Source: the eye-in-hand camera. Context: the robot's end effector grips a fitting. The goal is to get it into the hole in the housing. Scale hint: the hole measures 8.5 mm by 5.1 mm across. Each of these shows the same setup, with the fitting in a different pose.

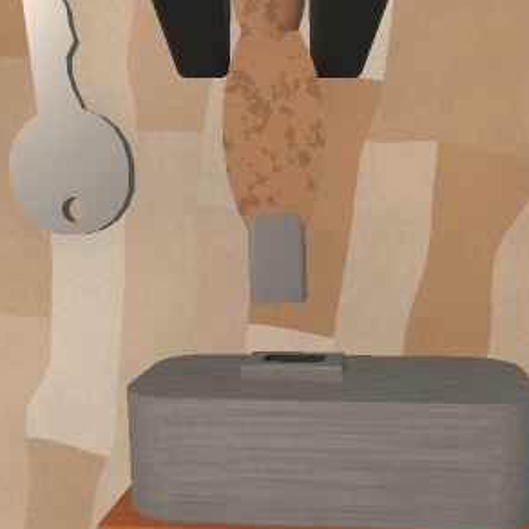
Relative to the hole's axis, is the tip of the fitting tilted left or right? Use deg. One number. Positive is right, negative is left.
1.3
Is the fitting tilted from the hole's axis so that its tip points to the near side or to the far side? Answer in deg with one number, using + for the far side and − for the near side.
-1.3
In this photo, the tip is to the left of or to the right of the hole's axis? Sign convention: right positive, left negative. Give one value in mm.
-2
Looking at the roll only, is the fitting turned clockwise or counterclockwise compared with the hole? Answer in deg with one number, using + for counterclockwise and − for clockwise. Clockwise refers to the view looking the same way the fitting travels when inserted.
7.0
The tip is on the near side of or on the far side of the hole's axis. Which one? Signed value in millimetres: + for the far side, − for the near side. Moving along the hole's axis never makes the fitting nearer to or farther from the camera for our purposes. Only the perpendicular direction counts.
4
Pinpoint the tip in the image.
(278, 301)
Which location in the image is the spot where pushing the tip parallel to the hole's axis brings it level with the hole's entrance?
(279, 352)

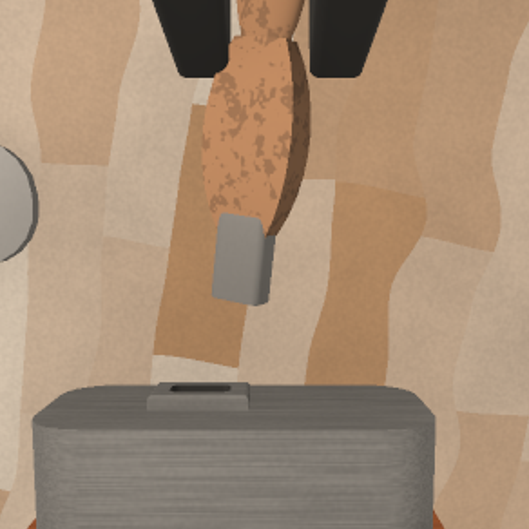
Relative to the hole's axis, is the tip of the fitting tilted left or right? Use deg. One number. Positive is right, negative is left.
-5.8
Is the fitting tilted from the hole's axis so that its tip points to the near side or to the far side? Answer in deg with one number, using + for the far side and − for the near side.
6.9
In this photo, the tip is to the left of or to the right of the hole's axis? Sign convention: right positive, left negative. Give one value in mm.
6
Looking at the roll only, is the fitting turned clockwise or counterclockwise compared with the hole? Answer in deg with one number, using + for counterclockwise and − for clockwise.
-26.2
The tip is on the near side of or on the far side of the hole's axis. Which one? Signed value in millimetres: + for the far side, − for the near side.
6
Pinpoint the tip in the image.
(239, 299)
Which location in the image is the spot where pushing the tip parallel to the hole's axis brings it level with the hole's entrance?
(240, 380)

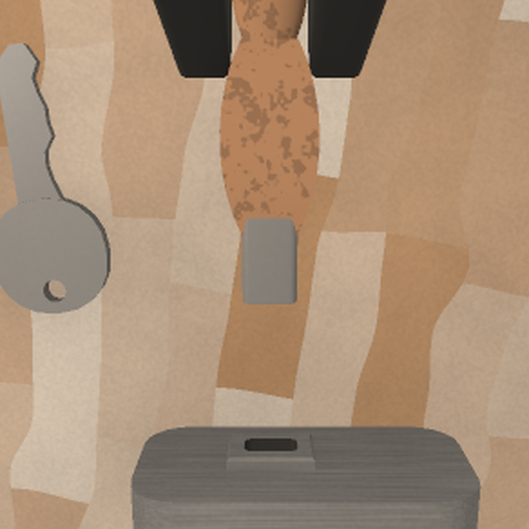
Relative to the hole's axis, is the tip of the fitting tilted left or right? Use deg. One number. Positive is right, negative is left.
0.0
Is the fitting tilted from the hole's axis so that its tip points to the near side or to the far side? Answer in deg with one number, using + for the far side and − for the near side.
0.0
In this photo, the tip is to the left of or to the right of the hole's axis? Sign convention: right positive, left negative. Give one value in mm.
0
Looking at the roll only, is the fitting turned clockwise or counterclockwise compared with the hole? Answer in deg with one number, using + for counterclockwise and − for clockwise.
0.0
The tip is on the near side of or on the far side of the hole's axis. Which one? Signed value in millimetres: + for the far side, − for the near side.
-3
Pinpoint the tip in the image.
(269, 300)
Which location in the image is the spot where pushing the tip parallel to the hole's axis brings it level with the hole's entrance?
(269, 452)

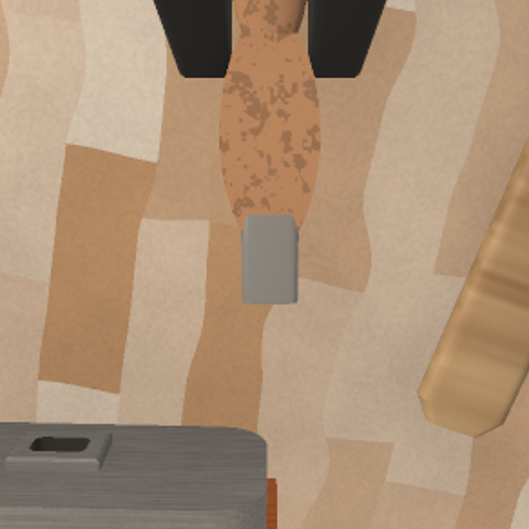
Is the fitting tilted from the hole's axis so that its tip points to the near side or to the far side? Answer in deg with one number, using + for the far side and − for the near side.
-6.3
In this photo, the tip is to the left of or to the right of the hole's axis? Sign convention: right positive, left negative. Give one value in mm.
31
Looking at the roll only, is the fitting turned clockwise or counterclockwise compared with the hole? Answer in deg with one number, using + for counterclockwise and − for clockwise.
0.0
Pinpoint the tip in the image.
(269, 301)
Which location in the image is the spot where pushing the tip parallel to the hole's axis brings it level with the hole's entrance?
(266, 447)

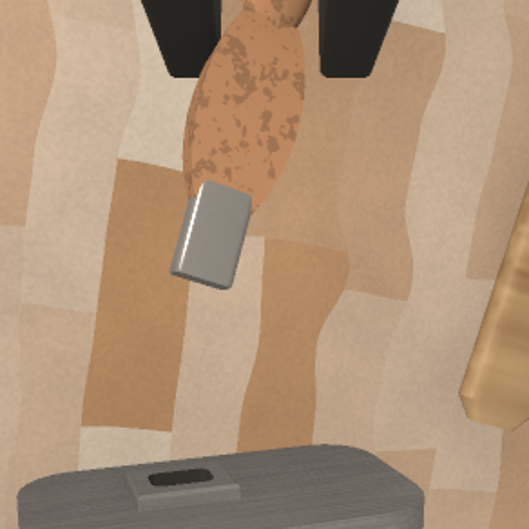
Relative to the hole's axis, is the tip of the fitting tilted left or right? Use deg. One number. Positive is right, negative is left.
-15.9
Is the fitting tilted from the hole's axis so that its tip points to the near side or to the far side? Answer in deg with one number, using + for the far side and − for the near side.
-15.2
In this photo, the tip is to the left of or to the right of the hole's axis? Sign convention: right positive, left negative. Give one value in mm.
3
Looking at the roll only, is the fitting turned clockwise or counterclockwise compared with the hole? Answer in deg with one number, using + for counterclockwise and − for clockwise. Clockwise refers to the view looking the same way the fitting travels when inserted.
-1.1
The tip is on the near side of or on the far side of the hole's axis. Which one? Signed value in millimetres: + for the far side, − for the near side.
1
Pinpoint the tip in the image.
(199, 281)
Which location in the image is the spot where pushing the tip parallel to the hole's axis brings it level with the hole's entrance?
(203, 474)

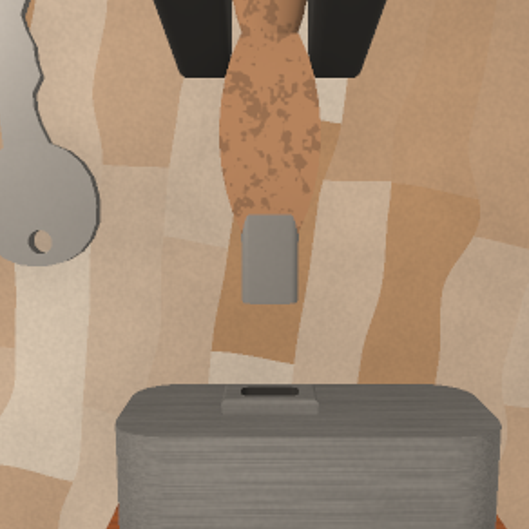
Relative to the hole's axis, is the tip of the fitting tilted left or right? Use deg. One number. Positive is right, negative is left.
0.0
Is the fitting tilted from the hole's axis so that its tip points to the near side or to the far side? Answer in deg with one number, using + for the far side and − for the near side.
0.0
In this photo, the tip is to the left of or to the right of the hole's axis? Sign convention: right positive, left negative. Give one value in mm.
0
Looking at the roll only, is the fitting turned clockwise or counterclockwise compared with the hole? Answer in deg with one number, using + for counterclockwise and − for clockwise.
0.0
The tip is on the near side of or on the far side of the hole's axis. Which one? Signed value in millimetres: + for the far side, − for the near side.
0
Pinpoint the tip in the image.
(269, 301)
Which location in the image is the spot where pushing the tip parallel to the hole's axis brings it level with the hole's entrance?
(269, 391)

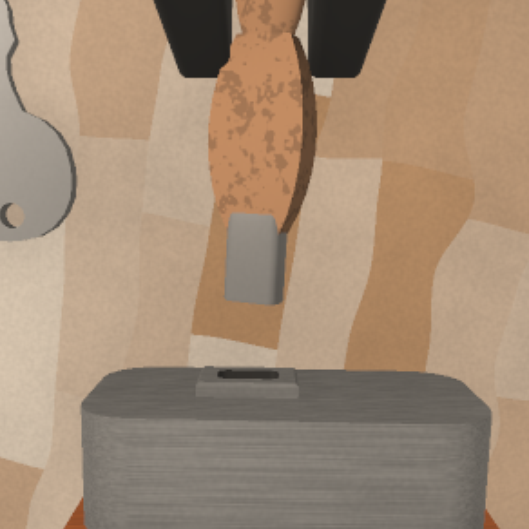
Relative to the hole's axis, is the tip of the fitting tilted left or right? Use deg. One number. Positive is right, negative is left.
-2.3
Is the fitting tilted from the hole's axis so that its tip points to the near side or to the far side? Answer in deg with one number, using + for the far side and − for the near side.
-0.1
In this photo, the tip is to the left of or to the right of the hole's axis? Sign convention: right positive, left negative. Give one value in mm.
1
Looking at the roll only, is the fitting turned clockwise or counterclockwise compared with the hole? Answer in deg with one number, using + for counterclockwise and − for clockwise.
-20.9
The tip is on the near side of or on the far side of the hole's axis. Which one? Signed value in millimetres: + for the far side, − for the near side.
6
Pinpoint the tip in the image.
(253, 301)
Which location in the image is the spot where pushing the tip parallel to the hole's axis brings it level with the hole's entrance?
(252, 365)

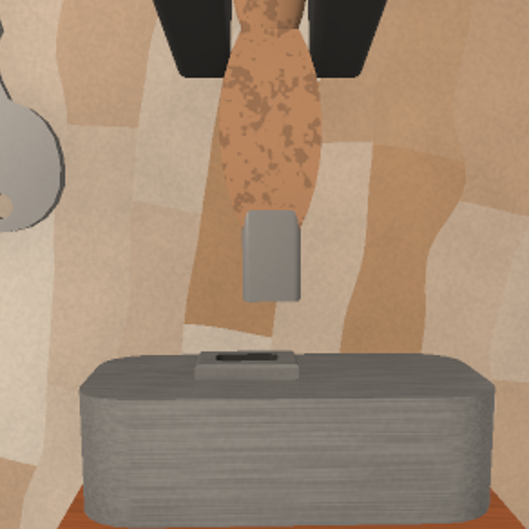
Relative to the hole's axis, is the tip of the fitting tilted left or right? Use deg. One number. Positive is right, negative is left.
0.2
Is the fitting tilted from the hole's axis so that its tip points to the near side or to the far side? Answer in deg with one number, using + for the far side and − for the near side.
-3.4
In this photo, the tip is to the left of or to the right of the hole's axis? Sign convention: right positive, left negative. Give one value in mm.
3
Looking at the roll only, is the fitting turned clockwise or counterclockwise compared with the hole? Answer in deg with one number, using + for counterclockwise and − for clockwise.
-1.8
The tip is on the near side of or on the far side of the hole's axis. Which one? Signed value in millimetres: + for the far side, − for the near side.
4
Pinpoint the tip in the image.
(271, 301)
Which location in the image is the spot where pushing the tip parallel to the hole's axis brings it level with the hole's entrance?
(271, 352)
